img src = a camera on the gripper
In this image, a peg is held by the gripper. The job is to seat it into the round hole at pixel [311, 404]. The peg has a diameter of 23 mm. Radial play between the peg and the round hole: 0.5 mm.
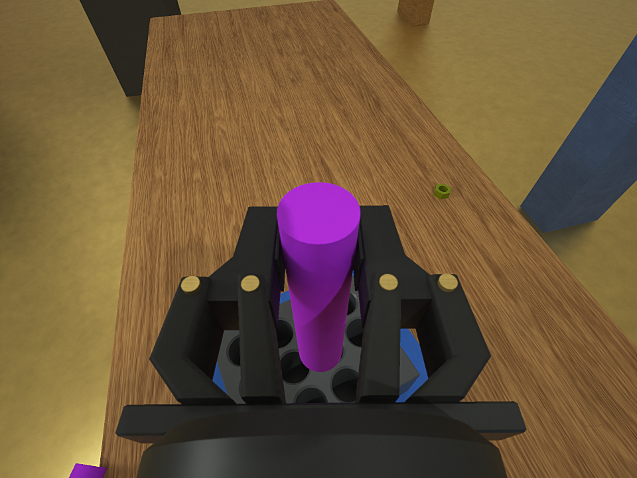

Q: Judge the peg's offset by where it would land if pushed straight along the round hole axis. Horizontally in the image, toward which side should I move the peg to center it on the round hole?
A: The left.

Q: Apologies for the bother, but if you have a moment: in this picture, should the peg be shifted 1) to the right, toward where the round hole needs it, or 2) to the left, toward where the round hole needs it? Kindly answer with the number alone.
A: 2

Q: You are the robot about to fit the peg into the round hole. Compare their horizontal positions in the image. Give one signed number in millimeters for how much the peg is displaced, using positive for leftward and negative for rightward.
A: -7 mm

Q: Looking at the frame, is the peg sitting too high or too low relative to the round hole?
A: Too high

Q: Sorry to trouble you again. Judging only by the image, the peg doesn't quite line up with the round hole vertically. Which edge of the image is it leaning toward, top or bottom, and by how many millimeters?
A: Top, 10 mm

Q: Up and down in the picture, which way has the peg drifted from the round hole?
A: Up
